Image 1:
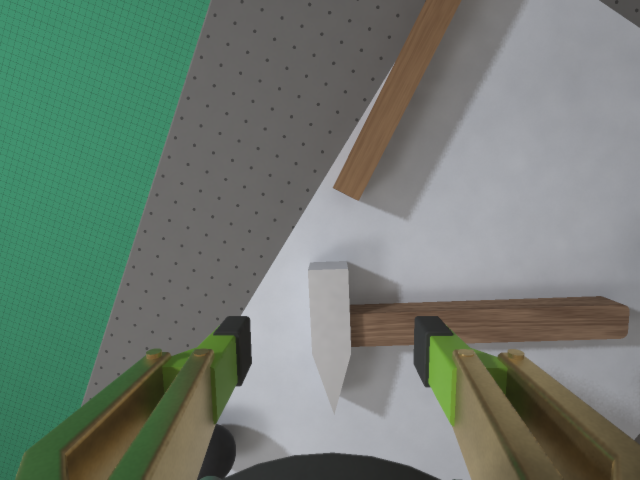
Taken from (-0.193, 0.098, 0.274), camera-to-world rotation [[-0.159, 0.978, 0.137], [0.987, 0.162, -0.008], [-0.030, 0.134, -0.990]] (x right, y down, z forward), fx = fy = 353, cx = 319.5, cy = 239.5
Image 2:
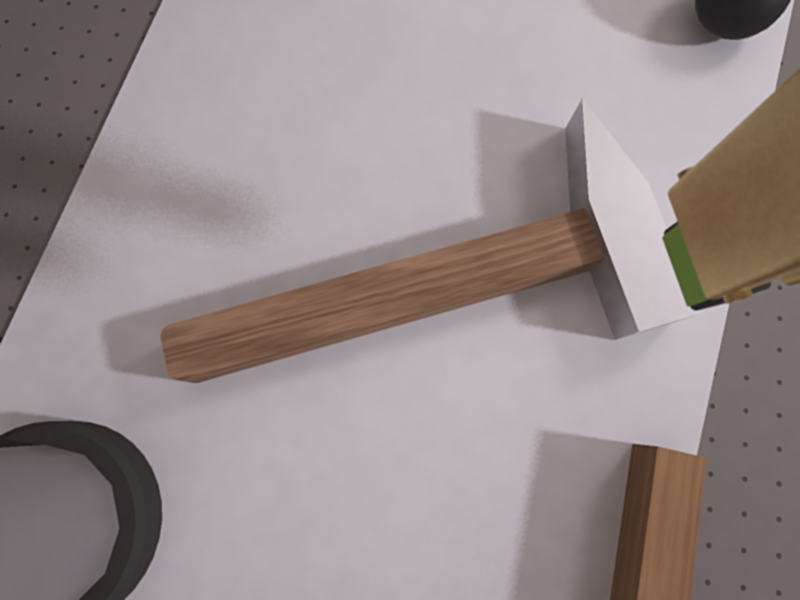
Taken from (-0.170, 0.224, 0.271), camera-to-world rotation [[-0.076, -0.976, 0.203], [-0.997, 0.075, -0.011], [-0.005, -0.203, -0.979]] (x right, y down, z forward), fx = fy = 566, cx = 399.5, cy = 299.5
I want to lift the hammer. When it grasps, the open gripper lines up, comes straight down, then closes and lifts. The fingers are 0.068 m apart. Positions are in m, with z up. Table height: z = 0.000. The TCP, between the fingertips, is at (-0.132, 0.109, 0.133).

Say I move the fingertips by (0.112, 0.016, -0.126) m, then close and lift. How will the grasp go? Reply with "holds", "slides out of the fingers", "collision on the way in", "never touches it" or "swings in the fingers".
slides out of the fingers
